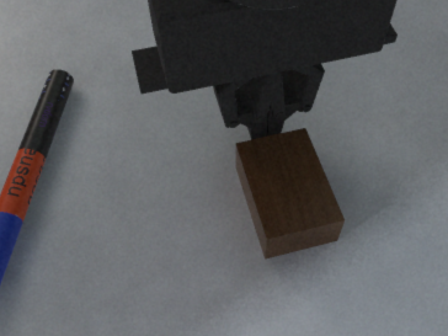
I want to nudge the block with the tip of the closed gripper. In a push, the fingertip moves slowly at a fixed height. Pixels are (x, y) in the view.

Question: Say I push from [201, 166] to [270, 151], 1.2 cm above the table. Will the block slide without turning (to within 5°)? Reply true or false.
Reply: false
